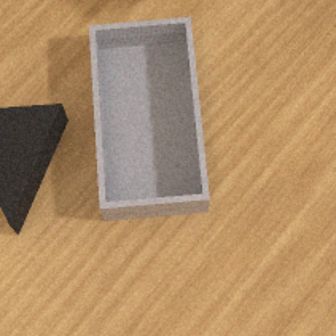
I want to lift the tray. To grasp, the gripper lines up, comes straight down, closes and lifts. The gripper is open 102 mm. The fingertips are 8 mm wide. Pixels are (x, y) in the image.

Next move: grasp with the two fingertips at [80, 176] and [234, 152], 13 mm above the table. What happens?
It's held firmly, and lifts cleanly.
